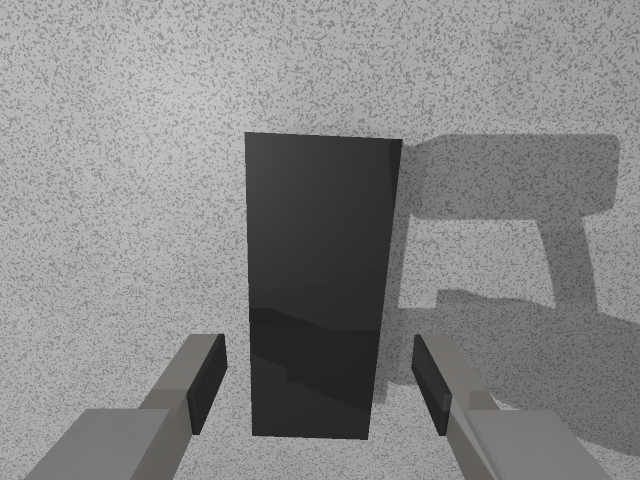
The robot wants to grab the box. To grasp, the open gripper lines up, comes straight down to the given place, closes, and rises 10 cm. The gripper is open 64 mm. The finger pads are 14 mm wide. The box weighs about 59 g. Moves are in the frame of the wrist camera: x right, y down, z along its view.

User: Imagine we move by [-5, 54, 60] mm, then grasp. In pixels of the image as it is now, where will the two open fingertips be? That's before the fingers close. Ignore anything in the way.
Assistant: [251, 411] and [370, 412]

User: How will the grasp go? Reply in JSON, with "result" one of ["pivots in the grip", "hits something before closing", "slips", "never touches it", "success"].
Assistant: {"result": "success"}
